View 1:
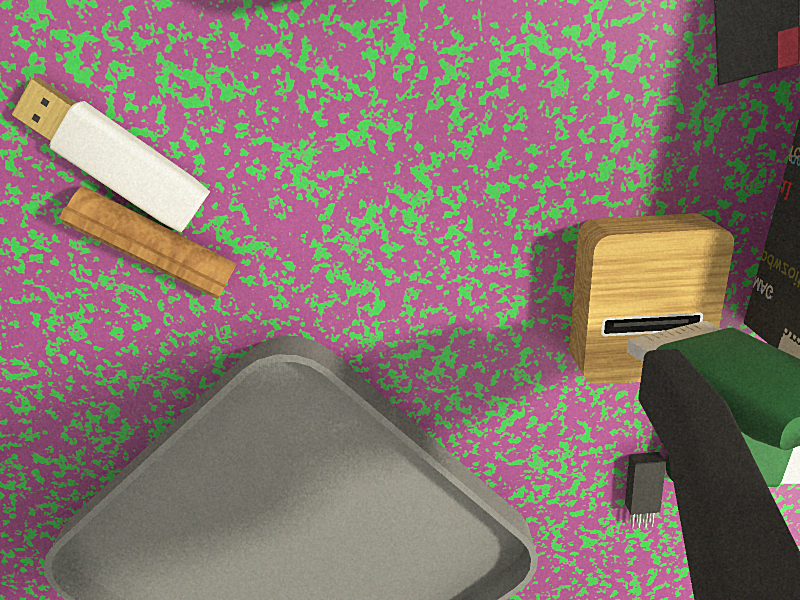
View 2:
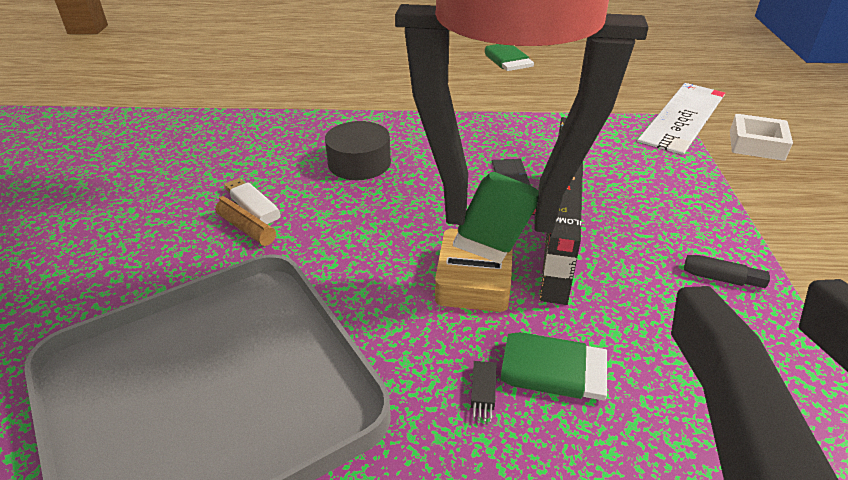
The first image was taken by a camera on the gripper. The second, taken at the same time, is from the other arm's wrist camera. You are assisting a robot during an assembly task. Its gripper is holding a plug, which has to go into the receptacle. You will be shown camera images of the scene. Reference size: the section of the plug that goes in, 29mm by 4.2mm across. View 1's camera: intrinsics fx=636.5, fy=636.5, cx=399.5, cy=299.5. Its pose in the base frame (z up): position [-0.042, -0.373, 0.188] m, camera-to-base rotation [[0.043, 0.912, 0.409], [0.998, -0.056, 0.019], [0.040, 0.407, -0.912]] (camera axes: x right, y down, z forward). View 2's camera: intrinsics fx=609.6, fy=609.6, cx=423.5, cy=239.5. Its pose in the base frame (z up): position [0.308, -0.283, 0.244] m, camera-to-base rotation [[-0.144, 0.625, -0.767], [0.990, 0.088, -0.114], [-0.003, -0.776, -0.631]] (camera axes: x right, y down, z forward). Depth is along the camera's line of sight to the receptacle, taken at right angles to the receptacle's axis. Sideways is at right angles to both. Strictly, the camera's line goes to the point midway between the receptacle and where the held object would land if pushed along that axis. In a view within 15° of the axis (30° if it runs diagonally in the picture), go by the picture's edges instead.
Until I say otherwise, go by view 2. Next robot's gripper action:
Tilt the plug's back end 19 deg to the left, pivoting on its tip. Move the plug 1.2 mm to the left. Then slide it straight in.
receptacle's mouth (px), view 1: (652, 324)
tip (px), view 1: (666, 335)
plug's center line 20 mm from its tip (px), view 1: (720, 365)
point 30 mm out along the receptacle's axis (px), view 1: (697, 374)
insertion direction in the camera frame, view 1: [-0.04, -0.41, 0.91]
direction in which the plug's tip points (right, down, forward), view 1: [-0.37, -0.35, 0.86]
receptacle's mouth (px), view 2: (474, 263)
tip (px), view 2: (476, 252)
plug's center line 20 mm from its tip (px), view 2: (491, 226)
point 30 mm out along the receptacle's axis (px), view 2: (476, 220)
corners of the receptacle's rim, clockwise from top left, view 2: (448, 257), (500, 262), (500, 268), (447, 263)
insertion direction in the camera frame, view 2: [0.00, 0.78, 0.63]
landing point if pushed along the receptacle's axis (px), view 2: (476, 263)
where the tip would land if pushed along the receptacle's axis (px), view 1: (656, 324)
